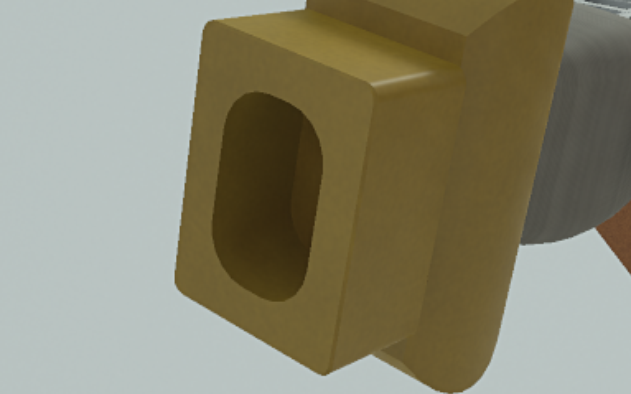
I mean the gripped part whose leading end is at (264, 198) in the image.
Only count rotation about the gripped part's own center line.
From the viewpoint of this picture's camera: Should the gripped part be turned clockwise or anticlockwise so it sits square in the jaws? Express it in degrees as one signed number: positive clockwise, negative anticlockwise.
-6

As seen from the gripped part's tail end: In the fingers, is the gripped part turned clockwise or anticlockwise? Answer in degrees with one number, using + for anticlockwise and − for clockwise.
6

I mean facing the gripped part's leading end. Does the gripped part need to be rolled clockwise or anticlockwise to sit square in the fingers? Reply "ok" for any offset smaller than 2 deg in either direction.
Anticlockwise
